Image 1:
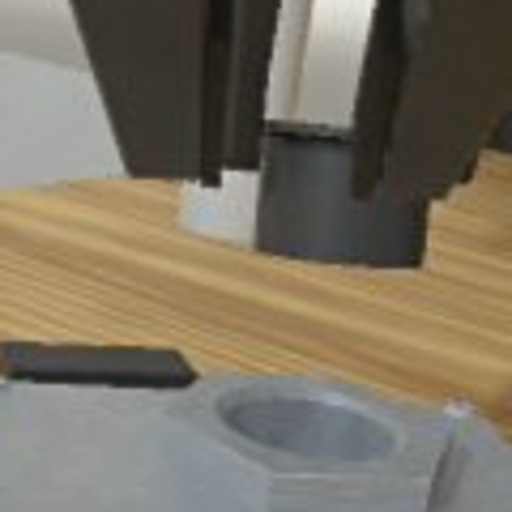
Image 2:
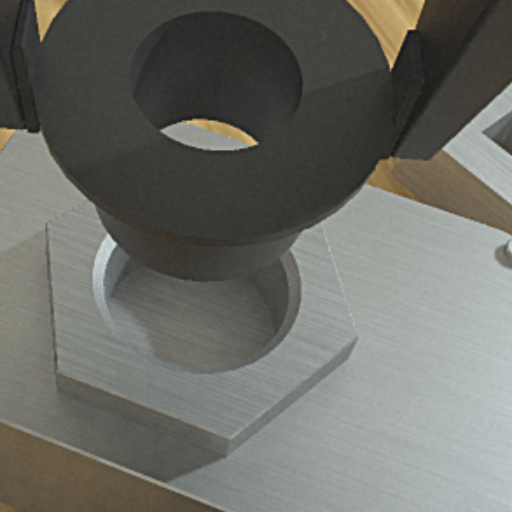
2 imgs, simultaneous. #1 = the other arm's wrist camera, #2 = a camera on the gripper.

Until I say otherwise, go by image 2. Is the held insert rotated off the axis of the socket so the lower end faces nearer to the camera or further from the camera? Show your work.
If it were straight, the held insert would be seen about 40° from end-on
It's seen about 31° from end-on
Its rear end leans 40 - 31 = 9° nearer to the camera, so its lower end points further from the camera
Answer: further

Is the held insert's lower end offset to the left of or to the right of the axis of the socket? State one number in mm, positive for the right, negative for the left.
-2.1

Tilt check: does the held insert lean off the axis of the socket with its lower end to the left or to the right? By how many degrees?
right, 1°

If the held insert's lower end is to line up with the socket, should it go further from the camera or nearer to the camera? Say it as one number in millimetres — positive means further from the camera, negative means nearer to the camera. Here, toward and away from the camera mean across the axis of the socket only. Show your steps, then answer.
Image 2: lower end at (203, 179), socket at (198, 278)
Image 1: lower end at (338, 257), socket at (311, 420)
Let g be the gap along the axis, d the offset away from image 2's camera, and s the offset to the right in image 2
s ≈ -2.1 mm
In image 2 it looks 15.0 mm out along the axis: 0.56 g + 0.83 d + 0.01 s = 15.0
In image 1 it looks 32.7 mm out along the axis: 0.94 g - 0.29 d - 0.18 s = 32.7
Solving: g = 33.1 mm, d = -4.2 mm
Answer: 4.2

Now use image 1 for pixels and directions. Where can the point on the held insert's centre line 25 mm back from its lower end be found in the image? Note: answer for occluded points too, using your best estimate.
(350, 131)

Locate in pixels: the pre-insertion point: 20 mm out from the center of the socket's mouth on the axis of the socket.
(328, 326)

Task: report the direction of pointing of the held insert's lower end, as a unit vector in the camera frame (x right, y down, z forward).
[-0.09, 0.99, 0.08]

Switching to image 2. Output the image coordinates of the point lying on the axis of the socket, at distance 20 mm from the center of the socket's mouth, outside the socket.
(210, 212)

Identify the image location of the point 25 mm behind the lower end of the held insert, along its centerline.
(216, 81)

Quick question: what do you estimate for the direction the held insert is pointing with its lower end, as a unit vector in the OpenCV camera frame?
[-0.08, 0.51, 0.86]

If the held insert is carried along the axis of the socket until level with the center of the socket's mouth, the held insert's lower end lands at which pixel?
(184, 294)

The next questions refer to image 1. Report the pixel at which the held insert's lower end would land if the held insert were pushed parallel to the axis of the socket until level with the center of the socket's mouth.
(311, 412)
